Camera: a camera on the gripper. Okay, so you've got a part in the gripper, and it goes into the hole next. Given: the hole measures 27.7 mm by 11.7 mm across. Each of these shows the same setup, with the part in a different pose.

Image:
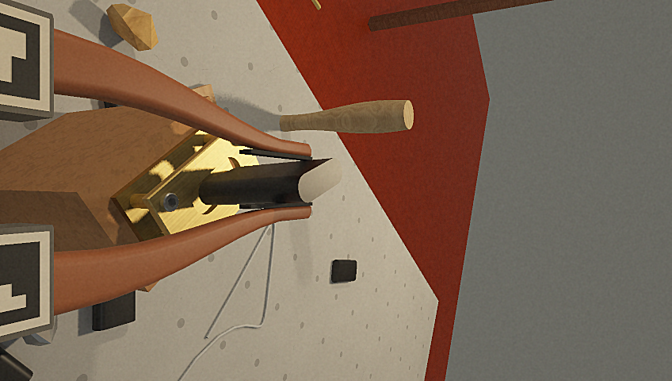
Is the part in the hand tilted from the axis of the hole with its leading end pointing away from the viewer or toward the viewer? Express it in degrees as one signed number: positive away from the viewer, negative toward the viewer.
4
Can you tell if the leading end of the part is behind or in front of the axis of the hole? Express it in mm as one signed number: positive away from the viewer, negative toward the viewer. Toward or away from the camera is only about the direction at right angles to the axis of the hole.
0.4
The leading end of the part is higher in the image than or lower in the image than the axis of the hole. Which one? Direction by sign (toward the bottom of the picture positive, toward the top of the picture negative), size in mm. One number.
0.1
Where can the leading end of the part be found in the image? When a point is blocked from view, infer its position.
[224, 185]
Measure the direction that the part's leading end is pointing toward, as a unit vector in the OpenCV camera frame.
[-0.83, 0.04, 0.55]
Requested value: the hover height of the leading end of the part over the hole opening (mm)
2.6 mm

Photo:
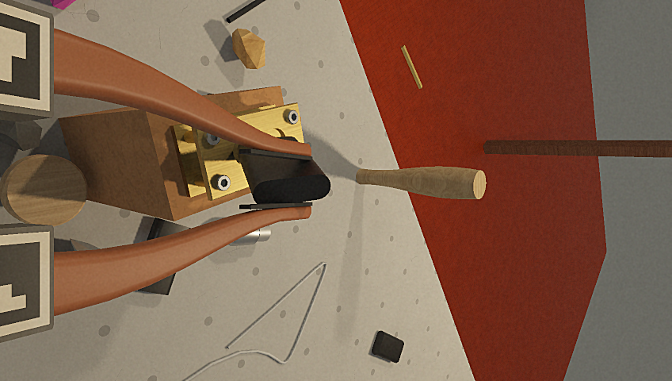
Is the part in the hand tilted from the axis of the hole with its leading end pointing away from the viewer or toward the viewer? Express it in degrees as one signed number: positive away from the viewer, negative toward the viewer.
29
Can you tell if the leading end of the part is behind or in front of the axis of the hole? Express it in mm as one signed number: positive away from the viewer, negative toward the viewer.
-1.8
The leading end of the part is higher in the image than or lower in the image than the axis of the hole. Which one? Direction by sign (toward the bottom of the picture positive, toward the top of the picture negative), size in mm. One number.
0.8
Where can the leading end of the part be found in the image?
[268, 148]
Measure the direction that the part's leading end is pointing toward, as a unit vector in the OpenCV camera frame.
[-0.31, -0.38, 0.87]
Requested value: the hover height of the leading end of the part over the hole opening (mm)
6.8 mm

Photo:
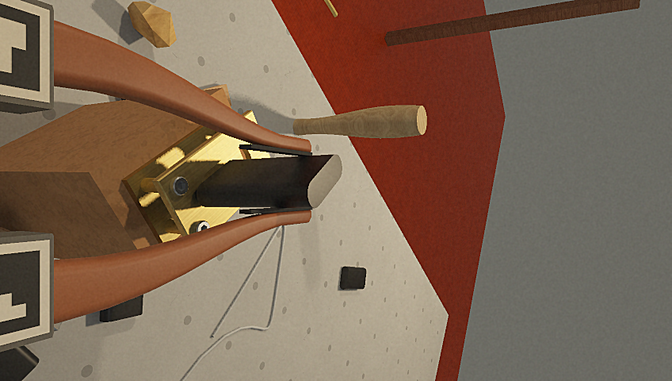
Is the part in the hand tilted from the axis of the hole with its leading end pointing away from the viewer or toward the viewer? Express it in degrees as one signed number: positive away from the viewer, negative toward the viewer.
-3
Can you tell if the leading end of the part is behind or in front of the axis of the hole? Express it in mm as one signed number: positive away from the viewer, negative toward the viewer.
-5.4
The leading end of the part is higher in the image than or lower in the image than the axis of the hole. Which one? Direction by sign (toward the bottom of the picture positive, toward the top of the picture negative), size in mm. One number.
3.4
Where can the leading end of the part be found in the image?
[219, 182]
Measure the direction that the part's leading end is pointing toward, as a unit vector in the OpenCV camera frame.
[-0.89, 0.01, 0.46]
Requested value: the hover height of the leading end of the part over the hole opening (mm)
1.0 mm

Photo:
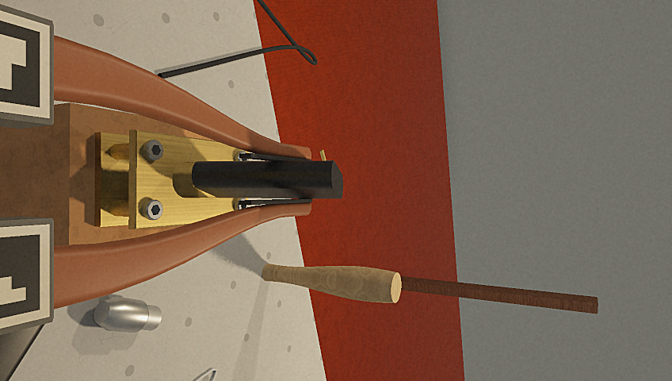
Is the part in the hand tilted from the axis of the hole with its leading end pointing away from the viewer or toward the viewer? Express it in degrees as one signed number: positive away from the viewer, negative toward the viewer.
-19
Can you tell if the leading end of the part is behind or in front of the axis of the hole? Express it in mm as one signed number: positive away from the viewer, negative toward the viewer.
-2.1
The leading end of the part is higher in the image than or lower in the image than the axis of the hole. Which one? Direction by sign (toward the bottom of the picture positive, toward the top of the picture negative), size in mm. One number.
0.0
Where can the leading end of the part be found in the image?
[208, 180]
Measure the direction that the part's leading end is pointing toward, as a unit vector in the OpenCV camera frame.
[-0.99, -0.01, 0.15]
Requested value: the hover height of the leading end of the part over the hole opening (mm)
4.0 mm

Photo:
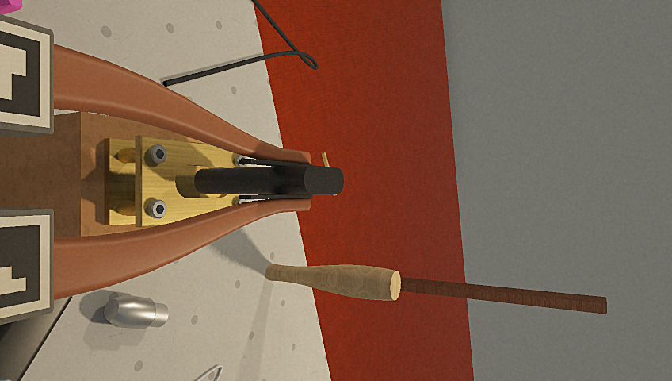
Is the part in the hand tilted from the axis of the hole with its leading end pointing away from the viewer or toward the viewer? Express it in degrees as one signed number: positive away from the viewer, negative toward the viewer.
0
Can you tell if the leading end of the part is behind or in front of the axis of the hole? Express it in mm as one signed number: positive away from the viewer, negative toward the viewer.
0.0
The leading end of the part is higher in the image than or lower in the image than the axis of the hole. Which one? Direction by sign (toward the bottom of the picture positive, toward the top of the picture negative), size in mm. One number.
0.0
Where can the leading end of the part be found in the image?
[220, 181]
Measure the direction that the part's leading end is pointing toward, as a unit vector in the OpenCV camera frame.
[-0.88, 0.00, 0.48]
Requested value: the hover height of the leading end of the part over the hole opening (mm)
7.2 mm

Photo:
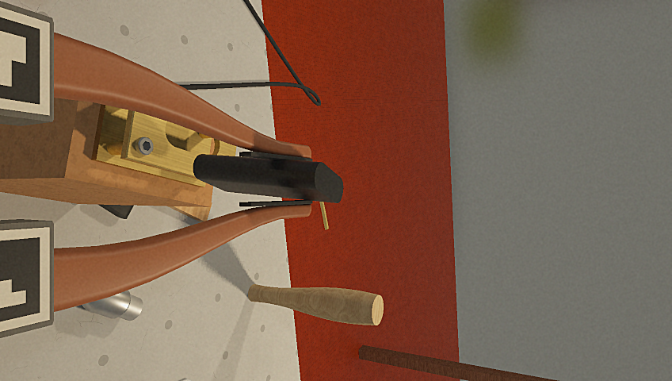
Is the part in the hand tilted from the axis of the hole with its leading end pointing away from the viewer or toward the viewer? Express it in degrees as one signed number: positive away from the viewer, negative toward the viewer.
-6
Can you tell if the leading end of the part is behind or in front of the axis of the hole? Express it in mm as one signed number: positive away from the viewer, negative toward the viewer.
-8.9
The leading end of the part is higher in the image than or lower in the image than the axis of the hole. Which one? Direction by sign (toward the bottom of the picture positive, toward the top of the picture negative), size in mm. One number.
13.4
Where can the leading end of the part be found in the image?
[215, 173]
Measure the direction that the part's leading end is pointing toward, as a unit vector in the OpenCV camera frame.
[-0.93, -0.08, 0.37]
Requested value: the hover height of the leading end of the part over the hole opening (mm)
17.8 mm

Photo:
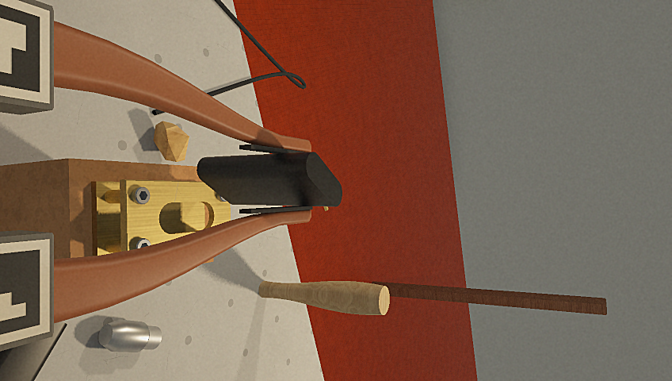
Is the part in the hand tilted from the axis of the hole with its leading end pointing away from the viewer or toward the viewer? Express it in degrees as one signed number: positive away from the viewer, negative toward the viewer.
0
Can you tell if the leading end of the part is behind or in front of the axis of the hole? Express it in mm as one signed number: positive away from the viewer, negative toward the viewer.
-4.1
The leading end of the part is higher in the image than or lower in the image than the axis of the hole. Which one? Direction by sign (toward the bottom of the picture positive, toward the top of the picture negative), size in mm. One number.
-12.8
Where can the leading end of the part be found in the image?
[220, 181]
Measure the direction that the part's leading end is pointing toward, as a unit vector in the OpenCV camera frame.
[-0.88, 0.00, 0.48]
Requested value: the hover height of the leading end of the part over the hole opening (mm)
20.4 mm

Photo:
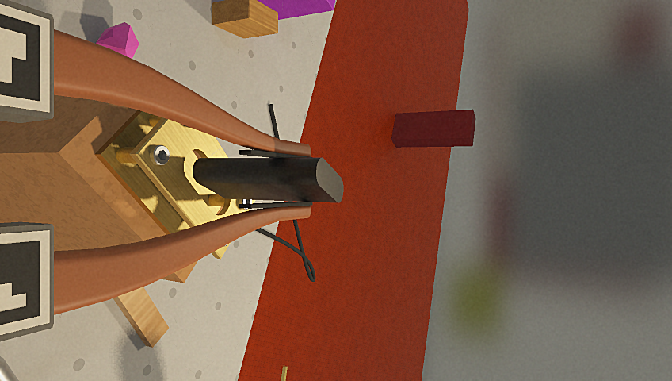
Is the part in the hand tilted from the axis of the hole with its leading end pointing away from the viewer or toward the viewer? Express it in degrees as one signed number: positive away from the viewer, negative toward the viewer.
-6
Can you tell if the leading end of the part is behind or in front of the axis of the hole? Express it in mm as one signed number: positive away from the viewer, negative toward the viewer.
1.3
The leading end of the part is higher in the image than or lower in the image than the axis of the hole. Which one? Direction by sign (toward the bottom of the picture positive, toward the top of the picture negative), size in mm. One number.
-1.5
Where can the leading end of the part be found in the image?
[214, 179]
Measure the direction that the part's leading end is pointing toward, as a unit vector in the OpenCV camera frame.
[-0.94, -0.02, 0.35]
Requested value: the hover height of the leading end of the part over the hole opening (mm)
1.4 mm
